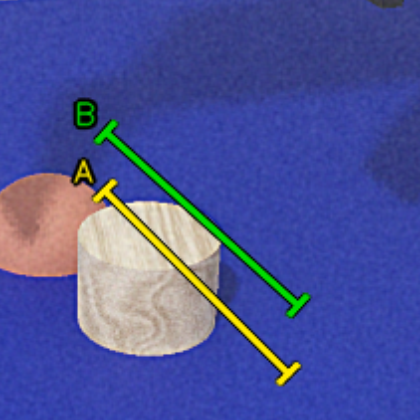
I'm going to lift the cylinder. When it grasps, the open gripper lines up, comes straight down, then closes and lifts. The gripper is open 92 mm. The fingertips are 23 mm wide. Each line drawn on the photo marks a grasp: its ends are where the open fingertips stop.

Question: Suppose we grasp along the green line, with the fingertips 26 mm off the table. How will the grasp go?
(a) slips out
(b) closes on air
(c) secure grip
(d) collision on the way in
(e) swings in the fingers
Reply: b
